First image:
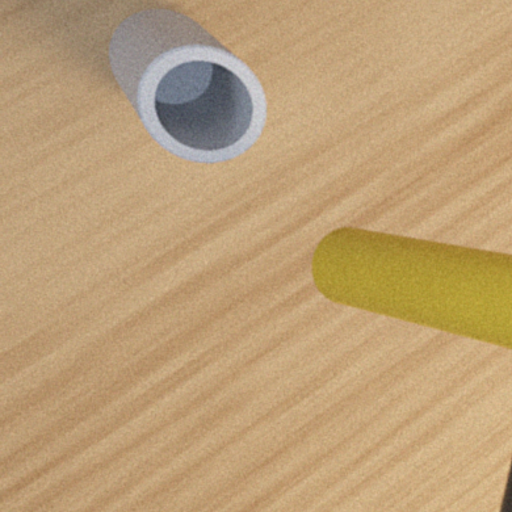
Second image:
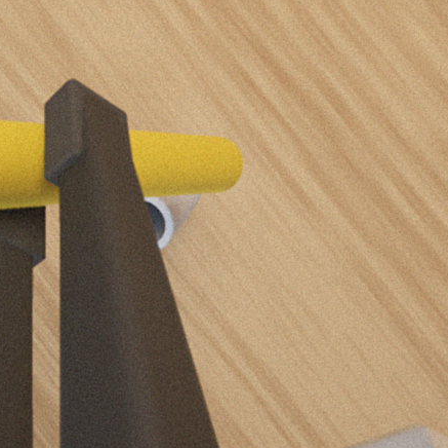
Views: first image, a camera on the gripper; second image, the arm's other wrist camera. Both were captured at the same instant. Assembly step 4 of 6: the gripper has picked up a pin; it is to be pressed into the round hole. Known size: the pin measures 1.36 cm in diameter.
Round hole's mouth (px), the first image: (205, 106)
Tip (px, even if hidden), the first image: (341, 264)
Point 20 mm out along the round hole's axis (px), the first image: (235, 142)
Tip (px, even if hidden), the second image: (219, 164)
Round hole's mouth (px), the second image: (141, 223)
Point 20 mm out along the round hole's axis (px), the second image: (116, 250)
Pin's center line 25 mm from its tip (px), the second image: (166, 164)
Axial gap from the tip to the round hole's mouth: 8.4 mm
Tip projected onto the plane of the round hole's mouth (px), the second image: (226, 155)
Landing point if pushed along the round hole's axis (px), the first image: (326, 247)
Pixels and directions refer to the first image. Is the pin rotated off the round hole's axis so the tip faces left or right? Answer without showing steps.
Left
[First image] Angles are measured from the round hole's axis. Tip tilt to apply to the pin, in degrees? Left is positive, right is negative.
-18°
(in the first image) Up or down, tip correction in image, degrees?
Up 10°
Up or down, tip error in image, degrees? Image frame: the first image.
Down 10°
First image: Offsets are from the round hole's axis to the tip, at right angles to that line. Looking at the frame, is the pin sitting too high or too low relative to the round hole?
Too low
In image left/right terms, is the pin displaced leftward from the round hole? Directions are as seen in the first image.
No
